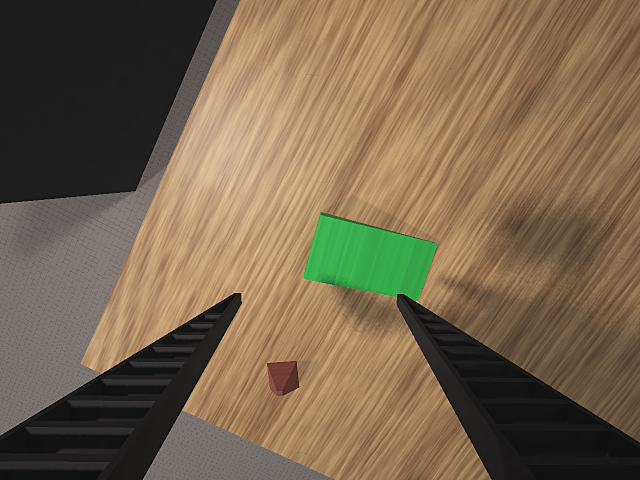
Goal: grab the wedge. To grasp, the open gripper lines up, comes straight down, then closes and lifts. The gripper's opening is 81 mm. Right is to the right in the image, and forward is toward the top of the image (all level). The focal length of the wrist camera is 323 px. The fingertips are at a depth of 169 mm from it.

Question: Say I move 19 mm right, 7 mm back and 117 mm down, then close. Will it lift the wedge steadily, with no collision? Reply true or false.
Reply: false
